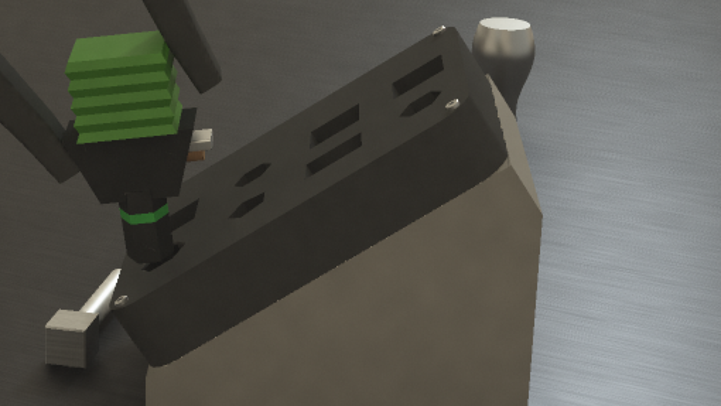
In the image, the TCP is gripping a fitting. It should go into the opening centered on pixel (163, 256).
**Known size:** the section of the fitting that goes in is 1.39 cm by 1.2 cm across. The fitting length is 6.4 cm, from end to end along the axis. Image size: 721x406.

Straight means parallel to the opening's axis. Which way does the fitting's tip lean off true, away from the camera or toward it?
Away
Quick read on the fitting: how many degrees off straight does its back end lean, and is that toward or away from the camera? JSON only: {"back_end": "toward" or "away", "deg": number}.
{"back_end": "toward", "deg": 12}
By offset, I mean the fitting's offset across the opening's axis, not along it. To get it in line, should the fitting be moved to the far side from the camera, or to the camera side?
To the far side from the camera, 16 mm.
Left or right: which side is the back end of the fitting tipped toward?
Right
